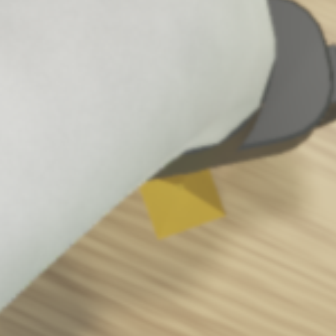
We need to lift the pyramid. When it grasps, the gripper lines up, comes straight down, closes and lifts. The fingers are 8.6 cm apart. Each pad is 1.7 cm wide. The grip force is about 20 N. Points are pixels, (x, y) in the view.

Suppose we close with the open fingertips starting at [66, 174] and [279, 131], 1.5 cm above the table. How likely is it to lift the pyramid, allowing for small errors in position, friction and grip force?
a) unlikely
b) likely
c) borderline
a
